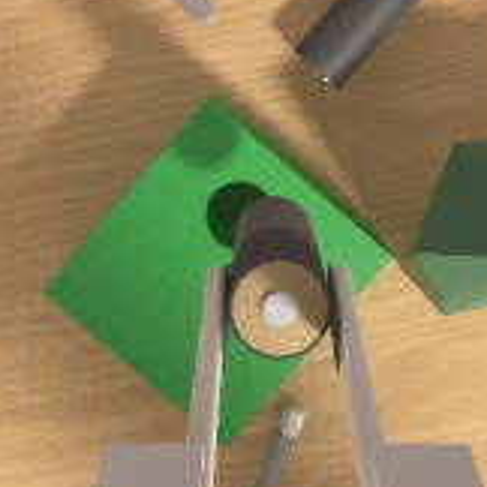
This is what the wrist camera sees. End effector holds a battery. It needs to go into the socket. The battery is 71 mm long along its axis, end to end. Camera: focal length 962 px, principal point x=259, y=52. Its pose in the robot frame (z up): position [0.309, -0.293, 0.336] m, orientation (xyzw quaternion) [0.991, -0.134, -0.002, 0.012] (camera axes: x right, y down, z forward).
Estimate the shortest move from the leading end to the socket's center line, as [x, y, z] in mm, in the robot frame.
[-10.2, 1.0, 0.0]
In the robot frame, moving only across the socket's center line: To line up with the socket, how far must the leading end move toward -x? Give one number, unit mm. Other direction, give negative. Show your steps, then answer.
Move to the right ≈ -10.1 mm, along [0.96, -0.27, 0.00]
Move toward the bottom of the picture ≈ 1.7 mm, along [-0.27, -0.96, 0.00]
x: -10.1 × 0.96 + 1.7 × -0.27 = -10.2 mm
So: 10.2
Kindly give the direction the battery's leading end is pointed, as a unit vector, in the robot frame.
[0.00, 0.00, -1.00]
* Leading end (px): x=274, y=234
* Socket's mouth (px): x=239, y=215
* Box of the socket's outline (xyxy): [205, 181, 274, 250]
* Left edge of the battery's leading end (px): x=235, y=234
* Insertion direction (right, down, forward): [0.00, -0.02, 1.00]
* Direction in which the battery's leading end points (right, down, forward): [0.00, -0.02, 1.00]
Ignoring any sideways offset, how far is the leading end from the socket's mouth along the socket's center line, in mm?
Hard to tell when looking along the axis: about 17 to 48 mm. A look from the side would settle it.
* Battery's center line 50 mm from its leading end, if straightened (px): x=277, y=282
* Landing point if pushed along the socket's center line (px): x=272, y=210
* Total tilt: 0°
